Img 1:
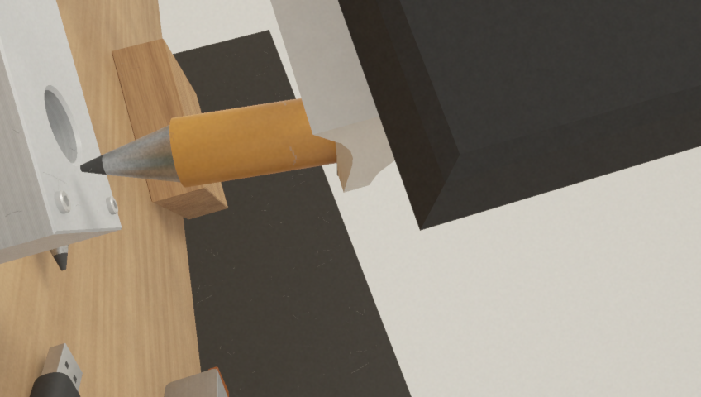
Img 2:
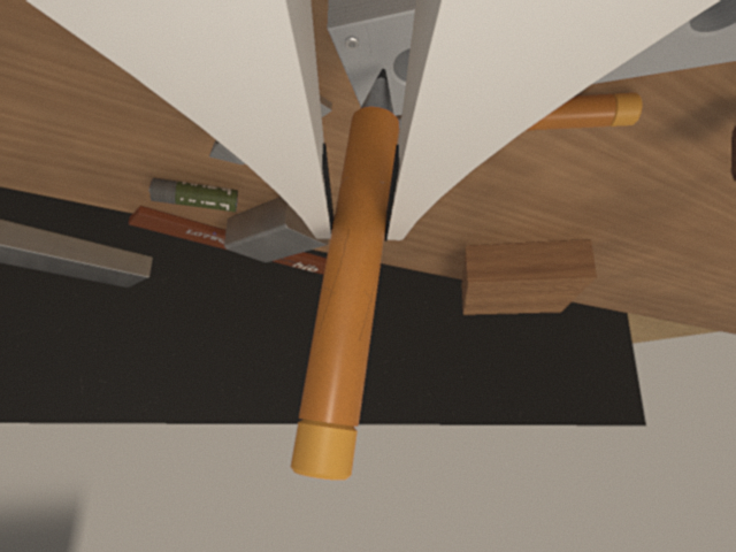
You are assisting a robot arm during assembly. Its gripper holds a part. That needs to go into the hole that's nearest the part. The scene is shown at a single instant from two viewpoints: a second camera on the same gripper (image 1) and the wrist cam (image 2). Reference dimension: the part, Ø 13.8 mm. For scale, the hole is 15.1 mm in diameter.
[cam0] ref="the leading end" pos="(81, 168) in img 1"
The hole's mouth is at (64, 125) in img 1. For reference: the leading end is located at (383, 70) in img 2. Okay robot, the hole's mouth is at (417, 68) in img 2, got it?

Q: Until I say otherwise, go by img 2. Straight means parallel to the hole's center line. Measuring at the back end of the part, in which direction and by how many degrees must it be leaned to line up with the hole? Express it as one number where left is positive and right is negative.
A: -7°
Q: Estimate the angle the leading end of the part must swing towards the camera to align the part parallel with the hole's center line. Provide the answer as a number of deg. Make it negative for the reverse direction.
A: 1
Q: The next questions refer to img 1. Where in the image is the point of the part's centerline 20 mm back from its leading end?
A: (184, 152)
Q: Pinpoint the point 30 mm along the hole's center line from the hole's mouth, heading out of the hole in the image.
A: (211, 87)
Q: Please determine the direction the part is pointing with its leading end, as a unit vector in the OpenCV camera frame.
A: [-0.98, 0.16, -0.06]
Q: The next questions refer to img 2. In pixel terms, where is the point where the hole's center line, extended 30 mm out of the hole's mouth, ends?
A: (420, 153)
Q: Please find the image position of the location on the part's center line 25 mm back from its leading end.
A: (372, 140)
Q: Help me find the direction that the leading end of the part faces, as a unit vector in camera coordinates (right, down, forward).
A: [0.14, -0.94, 0.31]
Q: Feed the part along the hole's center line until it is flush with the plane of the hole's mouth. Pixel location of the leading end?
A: (383, 64)
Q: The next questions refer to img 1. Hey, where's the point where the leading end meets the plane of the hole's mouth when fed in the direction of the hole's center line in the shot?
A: (70, 171)
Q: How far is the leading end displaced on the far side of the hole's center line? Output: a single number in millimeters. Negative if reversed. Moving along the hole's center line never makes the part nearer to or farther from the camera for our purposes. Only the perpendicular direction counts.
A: -5.8
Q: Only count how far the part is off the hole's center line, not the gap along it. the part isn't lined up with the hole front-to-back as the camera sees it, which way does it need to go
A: back, away from the camera
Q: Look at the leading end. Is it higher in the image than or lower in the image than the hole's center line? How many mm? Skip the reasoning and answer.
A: 8.8 mm lower
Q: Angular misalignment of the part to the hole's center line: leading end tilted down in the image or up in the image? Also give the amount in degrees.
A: 6 deg up
